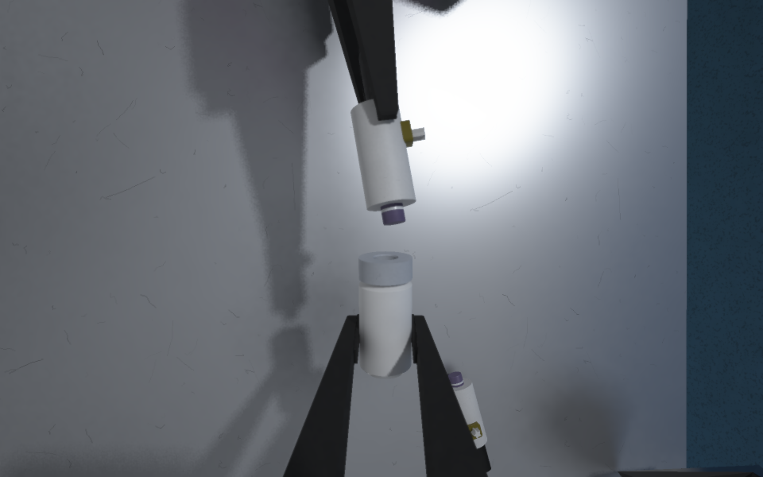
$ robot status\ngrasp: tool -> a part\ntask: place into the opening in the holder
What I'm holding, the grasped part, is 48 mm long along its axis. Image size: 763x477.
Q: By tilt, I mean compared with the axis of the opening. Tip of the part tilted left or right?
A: Right
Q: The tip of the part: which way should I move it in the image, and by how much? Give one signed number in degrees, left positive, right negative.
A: 10°
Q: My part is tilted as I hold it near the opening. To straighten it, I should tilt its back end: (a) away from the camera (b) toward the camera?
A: b
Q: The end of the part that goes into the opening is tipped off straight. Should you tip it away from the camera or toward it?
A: away
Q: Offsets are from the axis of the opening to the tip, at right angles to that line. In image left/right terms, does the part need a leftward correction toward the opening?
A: Yes
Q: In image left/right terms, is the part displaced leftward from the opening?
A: No
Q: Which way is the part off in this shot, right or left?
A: It's off to the right.
